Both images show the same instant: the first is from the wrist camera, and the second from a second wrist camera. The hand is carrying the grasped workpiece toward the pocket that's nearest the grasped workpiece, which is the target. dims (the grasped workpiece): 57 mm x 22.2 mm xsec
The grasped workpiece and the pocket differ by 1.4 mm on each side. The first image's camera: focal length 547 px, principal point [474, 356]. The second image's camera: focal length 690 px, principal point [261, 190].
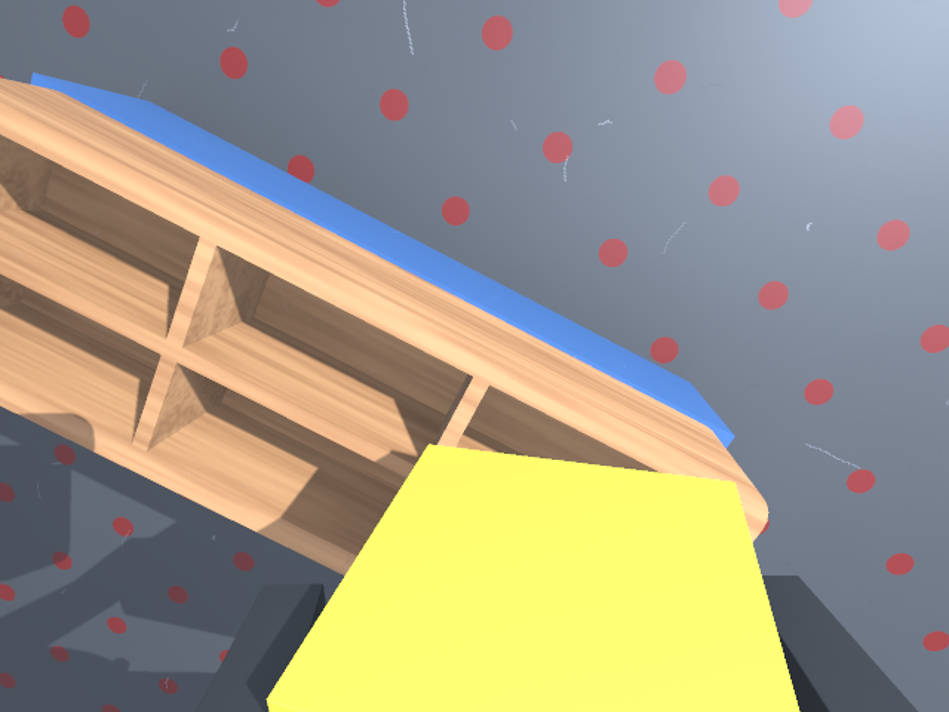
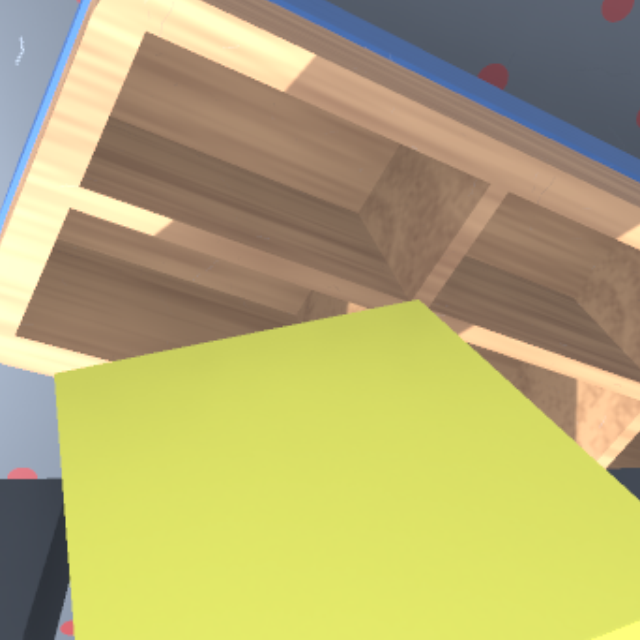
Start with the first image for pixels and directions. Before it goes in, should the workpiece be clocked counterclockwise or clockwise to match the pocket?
clockwise
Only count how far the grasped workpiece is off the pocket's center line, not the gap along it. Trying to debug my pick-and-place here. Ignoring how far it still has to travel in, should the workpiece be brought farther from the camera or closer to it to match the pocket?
Farther
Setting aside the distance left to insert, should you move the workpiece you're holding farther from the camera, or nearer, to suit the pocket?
Farther
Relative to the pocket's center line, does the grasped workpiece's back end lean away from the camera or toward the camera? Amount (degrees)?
5° away
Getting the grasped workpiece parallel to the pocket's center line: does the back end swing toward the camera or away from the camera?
toward
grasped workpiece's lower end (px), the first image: [569, 509]
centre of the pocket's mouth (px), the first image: [584, 494]
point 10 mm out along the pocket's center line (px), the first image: [588, 519]
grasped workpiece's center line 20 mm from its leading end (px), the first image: [556, 585]
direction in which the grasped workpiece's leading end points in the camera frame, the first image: [0.26, -0.38, 0.89]
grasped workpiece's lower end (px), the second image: [252, 394]
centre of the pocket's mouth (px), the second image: [216, 327]
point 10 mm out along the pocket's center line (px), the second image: [223, 367]
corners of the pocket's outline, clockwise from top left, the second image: [69, 207], [399, 319], [330, 420], [14, 335]
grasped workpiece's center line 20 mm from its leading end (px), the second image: [298, 485]
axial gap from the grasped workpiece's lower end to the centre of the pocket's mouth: 0.0126 m
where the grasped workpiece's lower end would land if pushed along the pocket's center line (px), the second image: [241, 342]
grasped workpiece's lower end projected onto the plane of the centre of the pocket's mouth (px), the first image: [565, 477]
